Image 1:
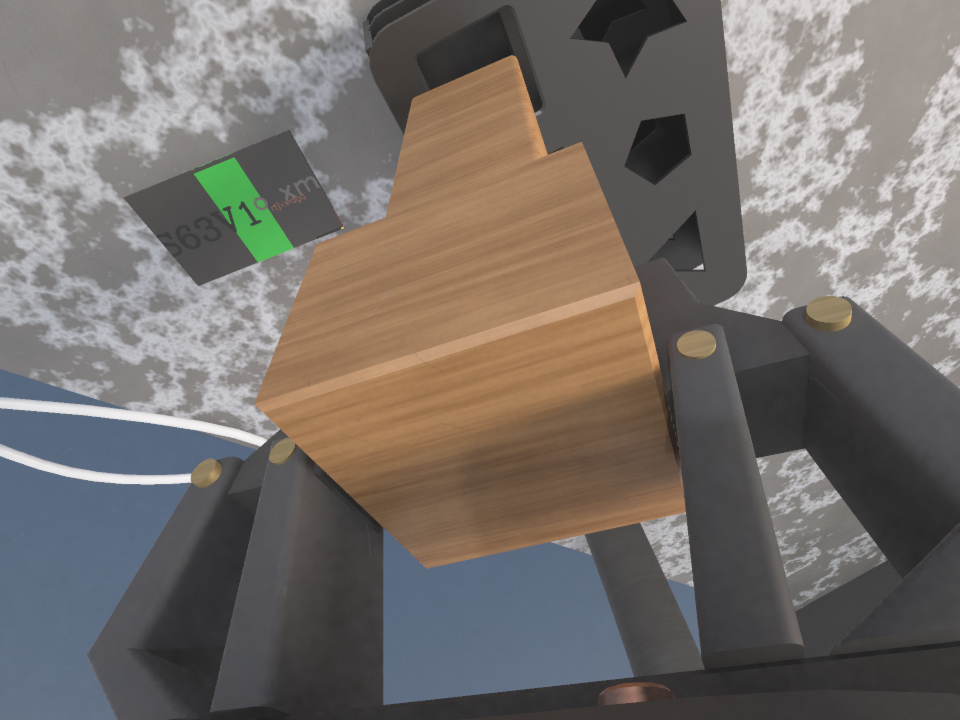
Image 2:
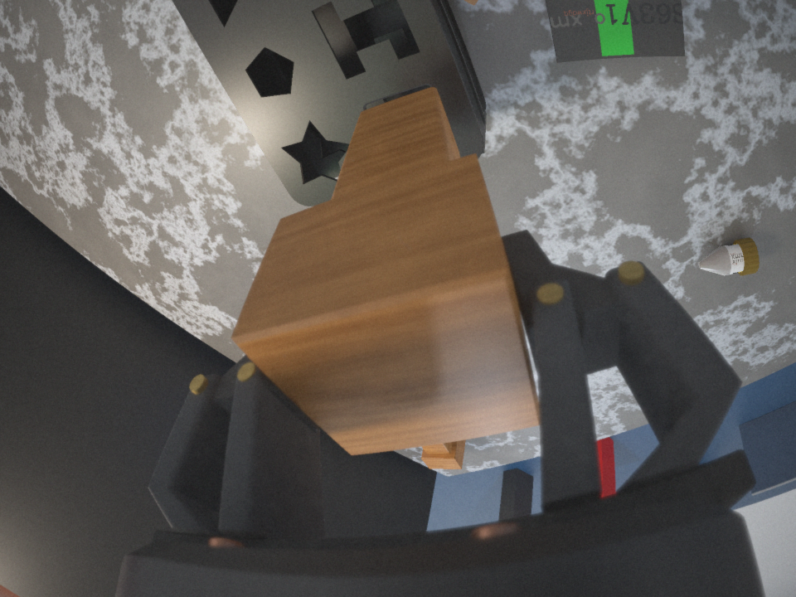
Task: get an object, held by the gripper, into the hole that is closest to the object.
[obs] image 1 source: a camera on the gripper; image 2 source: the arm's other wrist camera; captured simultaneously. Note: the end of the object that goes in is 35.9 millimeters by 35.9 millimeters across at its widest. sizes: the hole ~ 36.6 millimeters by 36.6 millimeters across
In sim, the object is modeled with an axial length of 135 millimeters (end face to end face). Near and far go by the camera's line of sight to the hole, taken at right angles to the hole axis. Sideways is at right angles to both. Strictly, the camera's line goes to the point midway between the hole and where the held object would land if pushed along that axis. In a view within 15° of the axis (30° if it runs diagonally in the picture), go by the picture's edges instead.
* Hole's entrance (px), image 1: (482, 84)
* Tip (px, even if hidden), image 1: (482, 129)
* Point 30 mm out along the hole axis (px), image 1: (500, 107)
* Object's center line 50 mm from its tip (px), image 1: (486, 199)
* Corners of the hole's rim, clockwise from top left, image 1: (414, 57), (510, 5), (544, 108), (459, 152)
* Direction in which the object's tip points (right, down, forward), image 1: [-0.03, -0.68, 0.74]
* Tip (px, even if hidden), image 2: (410, 132)
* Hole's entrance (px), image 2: (409, 125)
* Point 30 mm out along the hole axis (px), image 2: (397, 150)
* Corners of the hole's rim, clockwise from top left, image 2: (363, 106), (429, 84), (454, 146), (391, 163)
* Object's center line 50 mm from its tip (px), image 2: (410, 183)
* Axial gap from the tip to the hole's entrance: 25.8 mm
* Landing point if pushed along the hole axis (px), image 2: (419, 113)
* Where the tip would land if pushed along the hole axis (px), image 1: (469, 108)

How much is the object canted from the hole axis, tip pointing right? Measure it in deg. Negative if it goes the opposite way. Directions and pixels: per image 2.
-8

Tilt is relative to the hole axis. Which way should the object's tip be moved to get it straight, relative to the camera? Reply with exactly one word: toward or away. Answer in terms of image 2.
toward

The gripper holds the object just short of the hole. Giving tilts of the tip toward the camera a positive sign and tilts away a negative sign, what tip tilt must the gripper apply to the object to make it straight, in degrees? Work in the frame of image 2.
+6°

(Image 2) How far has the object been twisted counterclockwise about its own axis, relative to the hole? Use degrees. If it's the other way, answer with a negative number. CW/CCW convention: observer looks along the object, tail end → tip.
-2

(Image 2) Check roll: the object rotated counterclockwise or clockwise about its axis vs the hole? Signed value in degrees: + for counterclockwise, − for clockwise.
-2

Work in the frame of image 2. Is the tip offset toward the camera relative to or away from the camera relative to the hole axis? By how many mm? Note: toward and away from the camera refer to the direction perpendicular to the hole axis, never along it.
Toward, 9.2 mm

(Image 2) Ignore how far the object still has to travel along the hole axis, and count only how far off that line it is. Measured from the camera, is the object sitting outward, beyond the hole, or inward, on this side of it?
Inward

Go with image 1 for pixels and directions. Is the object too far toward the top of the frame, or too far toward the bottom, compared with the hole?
Too far toward the bottom

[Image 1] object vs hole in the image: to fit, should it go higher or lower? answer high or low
high
